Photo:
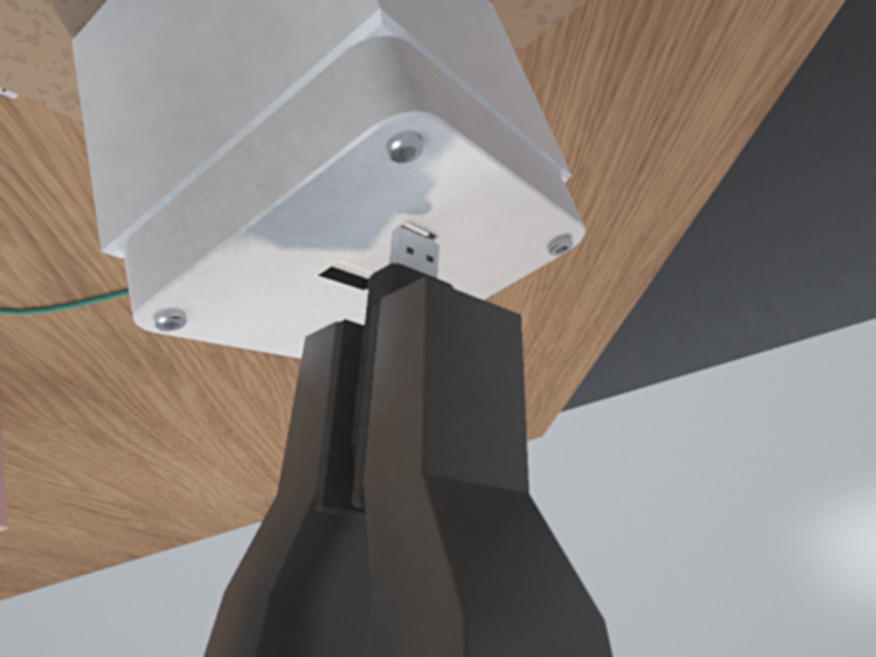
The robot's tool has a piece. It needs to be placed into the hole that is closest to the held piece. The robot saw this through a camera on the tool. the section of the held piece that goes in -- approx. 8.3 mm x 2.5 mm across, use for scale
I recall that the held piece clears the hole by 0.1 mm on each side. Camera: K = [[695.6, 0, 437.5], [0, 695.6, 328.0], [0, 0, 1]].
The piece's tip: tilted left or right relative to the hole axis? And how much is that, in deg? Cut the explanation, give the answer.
Right, 21 degrees

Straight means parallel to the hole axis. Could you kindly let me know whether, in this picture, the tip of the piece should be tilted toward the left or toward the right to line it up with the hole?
The tip should be tilted toward the left.
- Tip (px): [416, 237]

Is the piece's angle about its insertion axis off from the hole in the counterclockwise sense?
Yes.

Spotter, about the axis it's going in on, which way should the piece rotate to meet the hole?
Clockwise

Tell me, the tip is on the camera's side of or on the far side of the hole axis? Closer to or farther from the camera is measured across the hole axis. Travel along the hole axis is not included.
Camera's side

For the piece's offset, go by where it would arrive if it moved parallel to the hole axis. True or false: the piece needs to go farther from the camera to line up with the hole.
True
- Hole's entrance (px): [417, 233]
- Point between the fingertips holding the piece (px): [406, 326]
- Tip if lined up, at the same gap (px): [423, 251]
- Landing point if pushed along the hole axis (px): [409, 218]

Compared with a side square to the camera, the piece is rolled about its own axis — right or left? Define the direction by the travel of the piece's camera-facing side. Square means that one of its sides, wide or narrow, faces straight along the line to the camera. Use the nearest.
Right
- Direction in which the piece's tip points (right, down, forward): [0.06, -0.93, 0.36]
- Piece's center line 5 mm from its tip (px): [414, 267]
